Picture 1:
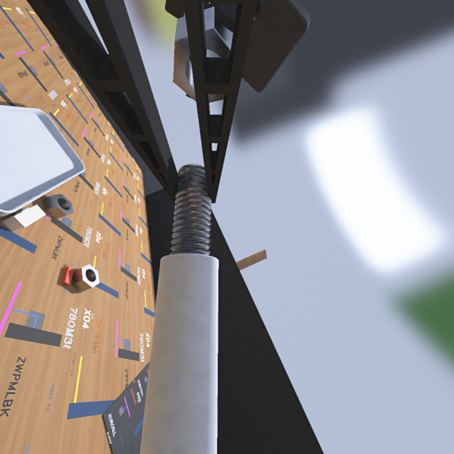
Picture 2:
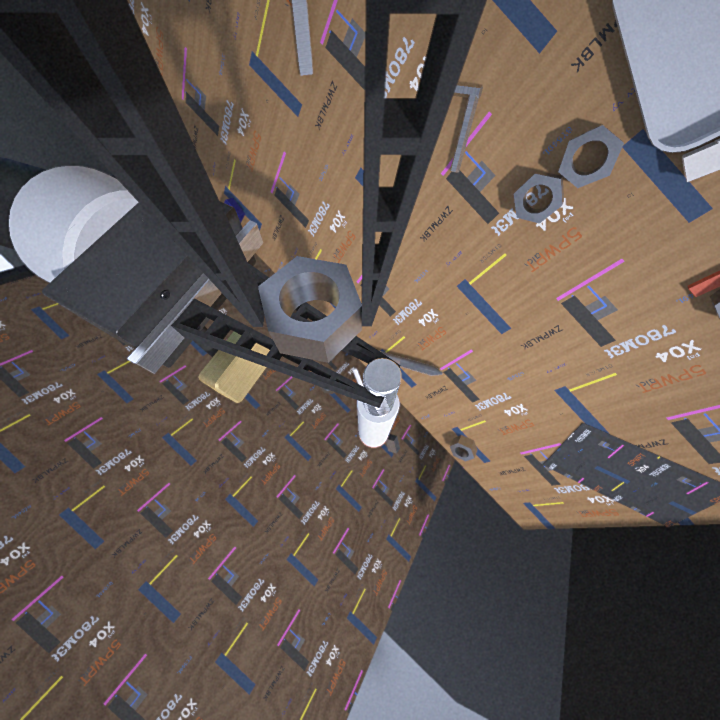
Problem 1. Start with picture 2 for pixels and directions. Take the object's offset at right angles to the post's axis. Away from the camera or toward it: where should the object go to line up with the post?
Toward it
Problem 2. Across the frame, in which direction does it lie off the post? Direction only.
left
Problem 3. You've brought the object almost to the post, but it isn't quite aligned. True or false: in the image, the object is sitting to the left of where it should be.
True
